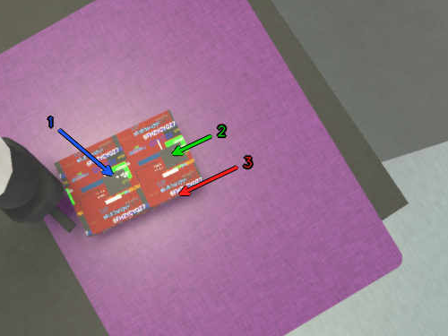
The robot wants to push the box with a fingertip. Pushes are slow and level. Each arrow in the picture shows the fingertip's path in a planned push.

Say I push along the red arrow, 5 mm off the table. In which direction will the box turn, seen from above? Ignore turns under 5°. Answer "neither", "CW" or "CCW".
CW
